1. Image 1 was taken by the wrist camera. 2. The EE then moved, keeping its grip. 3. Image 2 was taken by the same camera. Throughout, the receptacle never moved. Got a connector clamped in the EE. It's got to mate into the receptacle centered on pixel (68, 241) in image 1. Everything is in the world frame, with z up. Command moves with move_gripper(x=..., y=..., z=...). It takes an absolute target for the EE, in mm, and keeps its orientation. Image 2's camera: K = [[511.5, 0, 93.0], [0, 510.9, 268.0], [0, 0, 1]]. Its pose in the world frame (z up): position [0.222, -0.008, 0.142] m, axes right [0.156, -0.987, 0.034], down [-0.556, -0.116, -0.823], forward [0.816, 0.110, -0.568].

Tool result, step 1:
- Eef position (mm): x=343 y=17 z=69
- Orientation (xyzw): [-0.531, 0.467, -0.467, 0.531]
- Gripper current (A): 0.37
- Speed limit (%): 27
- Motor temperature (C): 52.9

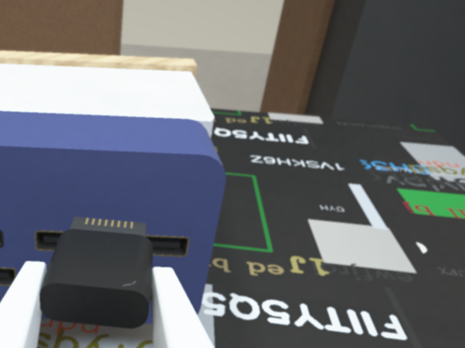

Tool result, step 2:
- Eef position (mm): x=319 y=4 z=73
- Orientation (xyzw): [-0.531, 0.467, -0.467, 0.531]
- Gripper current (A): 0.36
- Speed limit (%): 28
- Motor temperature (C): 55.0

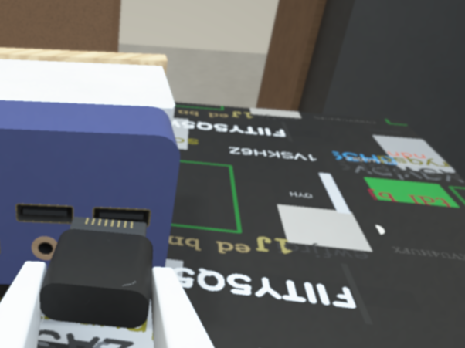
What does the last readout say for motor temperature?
55.0 C
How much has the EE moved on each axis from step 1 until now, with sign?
x=-24 y=-13 z=4
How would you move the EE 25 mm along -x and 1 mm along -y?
move_gripper(x=294, y=3, z=73)
